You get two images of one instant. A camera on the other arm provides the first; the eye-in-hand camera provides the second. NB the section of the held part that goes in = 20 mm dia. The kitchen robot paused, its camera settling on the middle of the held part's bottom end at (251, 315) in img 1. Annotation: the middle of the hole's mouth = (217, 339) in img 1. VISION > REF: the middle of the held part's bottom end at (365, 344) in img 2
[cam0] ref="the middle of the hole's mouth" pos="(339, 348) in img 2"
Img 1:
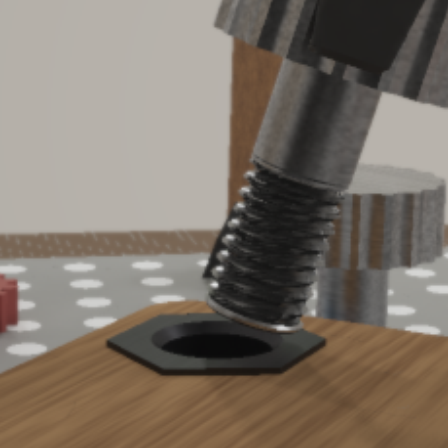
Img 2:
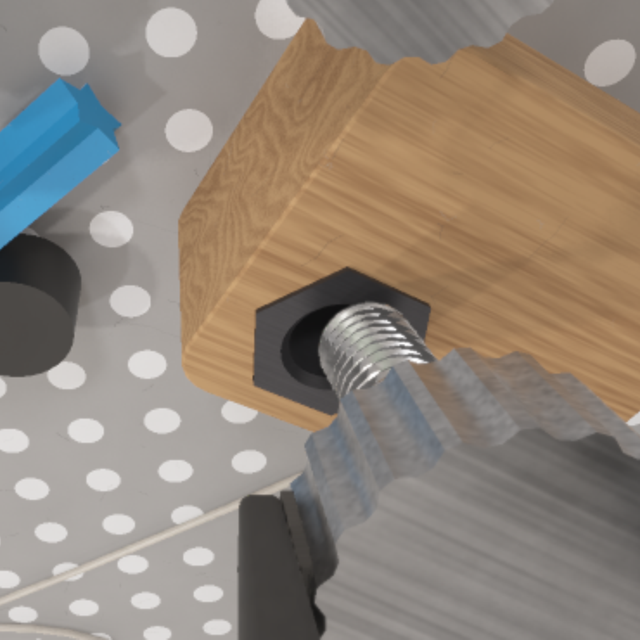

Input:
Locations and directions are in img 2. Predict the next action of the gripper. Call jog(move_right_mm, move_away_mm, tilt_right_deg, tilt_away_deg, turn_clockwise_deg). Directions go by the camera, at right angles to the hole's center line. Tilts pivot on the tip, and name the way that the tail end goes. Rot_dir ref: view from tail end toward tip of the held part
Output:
jog(-5.4, 4.7, -6, 15, 0)
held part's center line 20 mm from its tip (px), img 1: (285, 215)
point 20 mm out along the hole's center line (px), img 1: (220, 236)
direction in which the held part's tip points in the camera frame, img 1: [-0.33, 0.94, 0.08]
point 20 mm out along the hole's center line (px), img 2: (359, 419)
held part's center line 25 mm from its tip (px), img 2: (402, 409)
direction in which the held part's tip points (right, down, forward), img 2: [-0.02, -0.29, 0.96]
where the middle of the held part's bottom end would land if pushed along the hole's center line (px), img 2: (359, 326)
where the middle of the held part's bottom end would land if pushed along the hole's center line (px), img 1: (250, 344)
